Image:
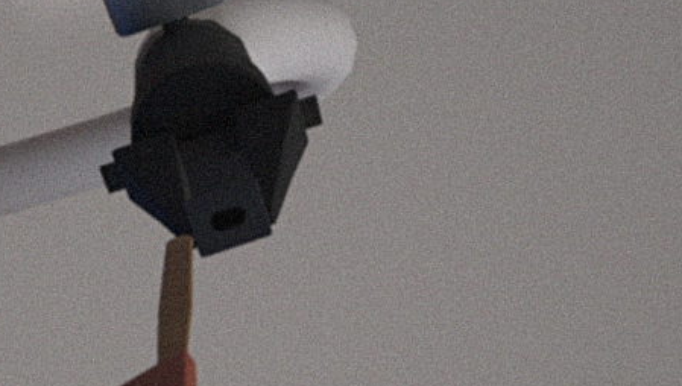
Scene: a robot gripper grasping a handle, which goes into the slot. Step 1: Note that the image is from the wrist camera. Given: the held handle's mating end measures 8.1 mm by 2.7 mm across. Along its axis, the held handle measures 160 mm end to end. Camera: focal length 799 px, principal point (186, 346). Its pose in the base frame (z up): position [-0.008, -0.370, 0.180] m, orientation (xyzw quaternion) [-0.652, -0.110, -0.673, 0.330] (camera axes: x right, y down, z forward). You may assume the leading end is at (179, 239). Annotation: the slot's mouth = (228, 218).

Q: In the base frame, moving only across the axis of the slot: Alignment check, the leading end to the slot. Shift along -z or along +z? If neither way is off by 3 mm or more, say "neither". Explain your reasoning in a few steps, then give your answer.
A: Move right ≈ 14.2 mm, along [0.03, -0.34, 0.94]
Move toward the bottom of the picture ≈ -6.3 mm, along [0.69, -0.68, -0.26]
z: 14.2 × 0.94 + -6.3 × -0.26 = 15.0 mm
Answer: +z

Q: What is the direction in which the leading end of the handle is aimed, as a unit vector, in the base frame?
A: [0.51, 0.83, 0.23]

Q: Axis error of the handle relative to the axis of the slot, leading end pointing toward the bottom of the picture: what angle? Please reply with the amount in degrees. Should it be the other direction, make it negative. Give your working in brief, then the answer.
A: Leading end at (179, 239)
50 mm back along its center line: (176, 295)
If it were straight, that would be at (165, 238)
The difference has a component of 56.9 px toward the bottom of the picture
At about 4.26 px/mm, that's 56.9 / 4.26 = 13.4 mm
Its back end leans asin(13.4 / 50) = 16° that way, so its leading end points toward the top of the picture
Answer: -16

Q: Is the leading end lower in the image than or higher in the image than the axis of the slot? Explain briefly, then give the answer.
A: Leading end at (179, 239), slot at (228, 218)
Gap along the axis ≈ 11.0 mm
Pushed straight in, it lands at (182, 239)
Its miss has a component of 20.6 px toward the bottom of the picture
Scale that way ≈ 3.28 px/mm
Offset = 20.6 / 3.28 = 6.3 mm
Answer: lower

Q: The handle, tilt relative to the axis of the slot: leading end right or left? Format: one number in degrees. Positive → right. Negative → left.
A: -3

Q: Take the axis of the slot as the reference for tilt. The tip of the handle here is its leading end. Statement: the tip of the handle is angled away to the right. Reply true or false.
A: false

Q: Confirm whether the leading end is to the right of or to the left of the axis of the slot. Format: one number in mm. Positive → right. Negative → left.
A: -14.2

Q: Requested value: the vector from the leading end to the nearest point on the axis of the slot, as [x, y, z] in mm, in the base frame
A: [-3.9, -0.6, 15.0]

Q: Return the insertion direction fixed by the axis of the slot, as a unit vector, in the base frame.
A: [0.72, 0.65, 0.21]
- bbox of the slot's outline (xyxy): [209, 205, 246, 231]
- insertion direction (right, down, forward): [0.06, -0.13, 0.99]
